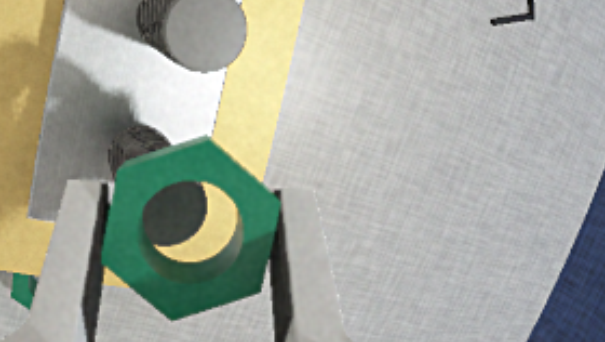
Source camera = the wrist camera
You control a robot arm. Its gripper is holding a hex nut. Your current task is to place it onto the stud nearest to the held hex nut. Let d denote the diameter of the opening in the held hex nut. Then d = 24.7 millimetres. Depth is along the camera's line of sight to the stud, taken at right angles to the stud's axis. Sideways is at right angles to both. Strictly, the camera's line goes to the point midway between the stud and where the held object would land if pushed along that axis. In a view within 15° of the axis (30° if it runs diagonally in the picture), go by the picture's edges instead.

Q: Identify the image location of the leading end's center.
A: (189, 216)

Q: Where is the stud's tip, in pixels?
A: (168, 209)

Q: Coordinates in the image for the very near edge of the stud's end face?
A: (149, 177)

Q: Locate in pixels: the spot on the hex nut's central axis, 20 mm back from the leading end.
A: (190, 233)

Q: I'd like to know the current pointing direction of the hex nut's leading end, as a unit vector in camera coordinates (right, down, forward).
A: [0.01, 0.00, 1.00]

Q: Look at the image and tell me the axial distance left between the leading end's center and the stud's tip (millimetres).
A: 10.5 mm

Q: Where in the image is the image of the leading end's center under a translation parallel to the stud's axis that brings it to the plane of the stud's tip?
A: (181, 203)

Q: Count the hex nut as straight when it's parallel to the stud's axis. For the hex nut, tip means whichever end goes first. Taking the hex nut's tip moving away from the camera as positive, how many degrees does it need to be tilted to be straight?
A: -14°

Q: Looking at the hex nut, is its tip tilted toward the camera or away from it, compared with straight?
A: away
